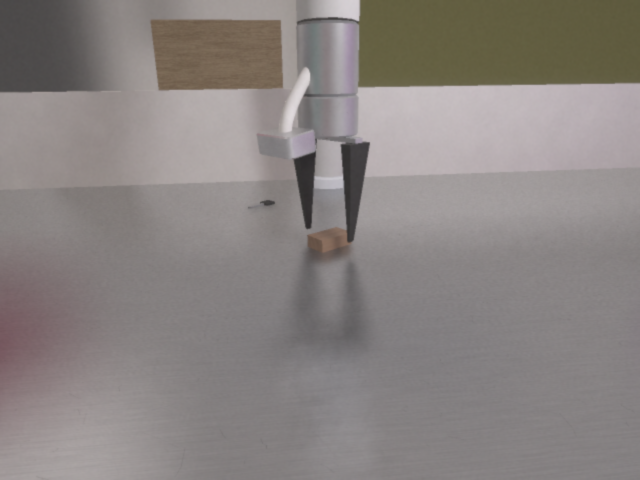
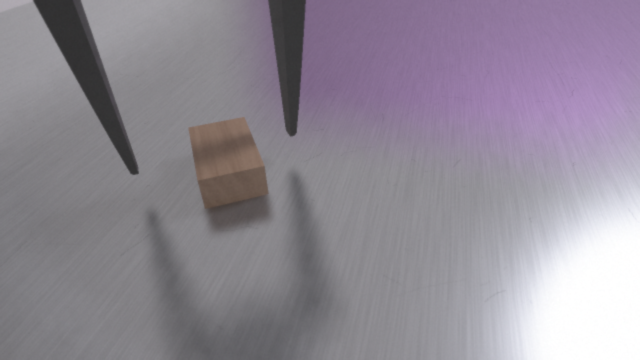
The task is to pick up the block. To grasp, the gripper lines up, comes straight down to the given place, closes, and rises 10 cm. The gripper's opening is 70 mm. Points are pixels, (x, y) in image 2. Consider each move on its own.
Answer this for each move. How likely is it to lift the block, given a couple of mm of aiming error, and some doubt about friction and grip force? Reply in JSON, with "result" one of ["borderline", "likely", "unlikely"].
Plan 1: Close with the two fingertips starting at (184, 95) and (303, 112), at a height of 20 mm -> {"result": "unlikely"}
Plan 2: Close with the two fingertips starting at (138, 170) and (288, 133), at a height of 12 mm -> {"result": "likely"}
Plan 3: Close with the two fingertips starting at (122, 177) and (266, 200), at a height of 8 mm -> {"result": "unlikely"}
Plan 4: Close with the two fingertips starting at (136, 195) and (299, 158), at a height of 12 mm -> {"result": "likely"}
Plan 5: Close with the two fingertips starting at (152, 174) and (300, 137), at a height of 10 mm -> {"result": "likely"}
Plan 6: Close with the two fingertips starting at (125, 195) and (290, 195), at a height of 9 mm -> {"result": "unlikely"}
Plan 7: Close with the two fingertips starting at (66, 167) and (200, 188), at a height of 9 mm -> {"result": "unlikely"}
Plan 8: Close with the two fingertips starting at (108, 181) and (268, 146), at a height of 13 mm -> {"result": "borderline"}
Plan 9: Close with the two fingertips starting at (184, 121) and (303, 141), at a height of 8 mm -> {"result": "unlikely"}
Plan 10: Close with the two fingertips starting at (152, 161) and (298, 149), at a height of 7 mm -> {"result": "likely"}
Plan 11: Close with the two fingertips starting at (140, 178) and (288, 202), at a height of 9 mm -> {"result": "unlikely"}
